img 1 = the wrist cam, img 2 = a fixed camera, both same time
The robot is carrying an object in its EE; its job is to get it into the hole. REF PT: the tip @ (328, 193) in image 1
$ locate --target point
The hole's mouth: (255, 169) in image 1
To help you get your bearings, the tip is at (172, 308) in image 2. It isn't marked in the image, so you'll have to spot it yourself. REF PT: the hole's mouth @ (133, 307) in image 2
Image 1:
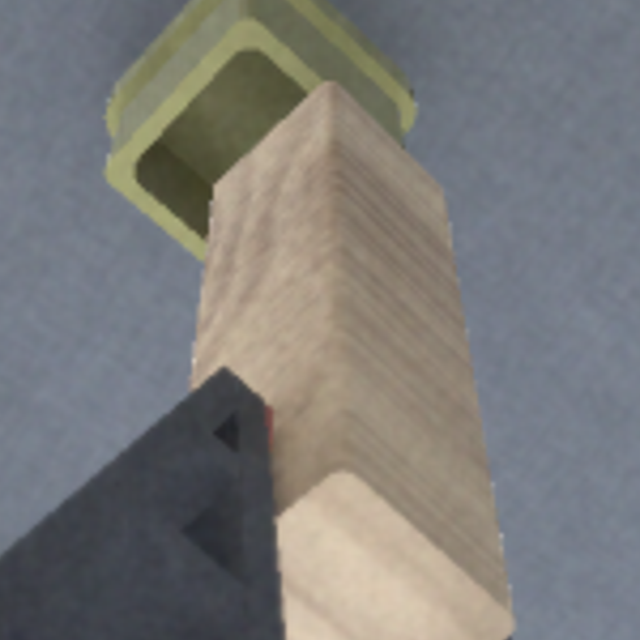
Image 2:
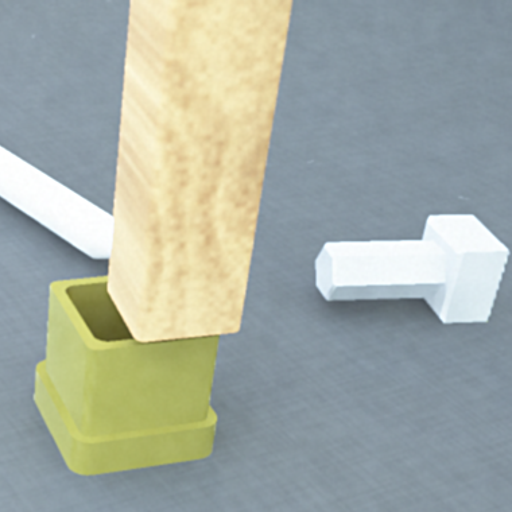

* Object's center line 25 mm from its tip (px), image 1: (330, 281)
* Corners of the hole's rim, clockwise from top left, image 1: (248, 38), (386, 165), (262, 290), (124, 172)
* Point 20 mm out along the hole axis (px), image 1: (250, 231)
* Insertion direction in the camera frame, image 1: [-0.01, -0.51, 0.86]
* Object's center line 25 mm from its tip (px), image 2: (186, 188)
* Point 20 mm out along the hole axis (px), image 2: (142, 214)
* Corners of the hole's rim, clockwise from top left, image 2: (61, 286), (165, 275), (208, 330), (97, 343)
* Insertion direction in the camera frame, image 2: [-0.05, 0.82, 0.56]
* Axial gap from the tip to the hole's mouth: 3.6 mm
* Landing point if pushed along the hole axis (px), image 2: (170, 324)
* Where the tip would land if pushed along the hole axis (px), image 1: (328, 182)
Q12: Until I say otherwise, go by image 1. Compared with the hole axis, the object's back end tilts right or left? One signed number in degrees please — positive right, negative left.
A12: 0
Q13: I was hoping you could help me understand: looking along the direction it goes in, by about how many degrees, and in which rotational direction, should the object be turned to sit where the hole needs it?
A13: 3° counterclockwise
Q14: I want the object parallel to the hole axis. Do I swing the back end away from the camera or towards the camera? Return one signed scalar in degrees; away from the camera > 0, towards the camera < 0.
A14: -1
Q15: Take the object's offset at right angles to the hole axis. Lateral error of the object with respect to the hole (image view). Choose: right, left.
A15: Right
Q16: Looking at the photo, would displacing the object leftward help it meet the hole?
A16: Yes
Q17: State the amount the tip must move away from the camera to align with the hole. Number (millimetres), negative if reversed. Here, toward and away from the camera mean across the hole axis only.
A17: -1.3
